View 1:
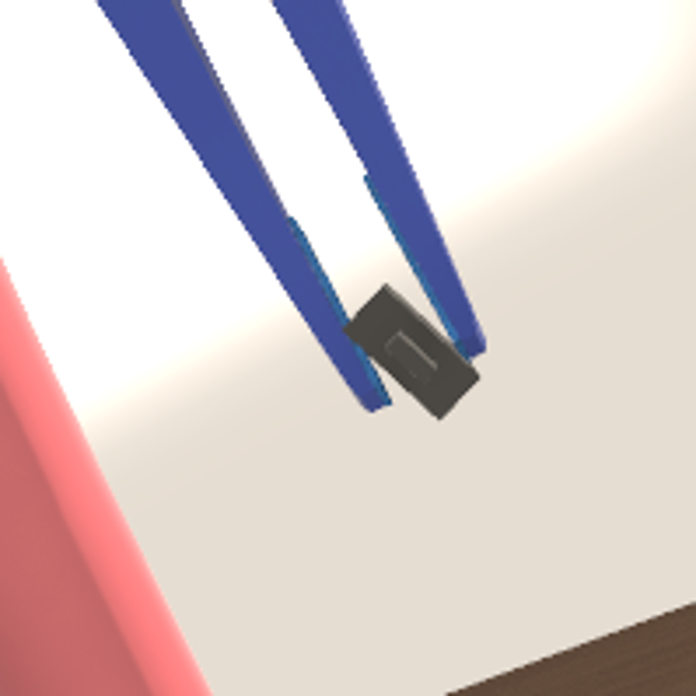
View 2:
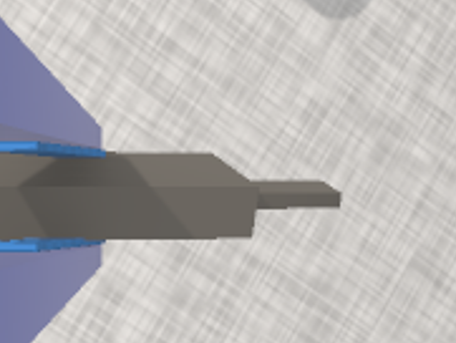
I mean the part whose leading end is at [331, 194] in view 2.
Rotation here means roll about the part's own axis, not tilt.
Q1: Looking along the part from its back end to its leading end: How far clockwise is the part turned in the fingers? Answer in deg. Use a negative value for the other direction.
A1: 18.1
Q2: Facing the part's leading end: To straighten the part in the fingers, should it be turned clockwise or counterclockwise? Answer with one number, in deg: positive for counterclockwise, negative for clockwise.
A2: -18.1
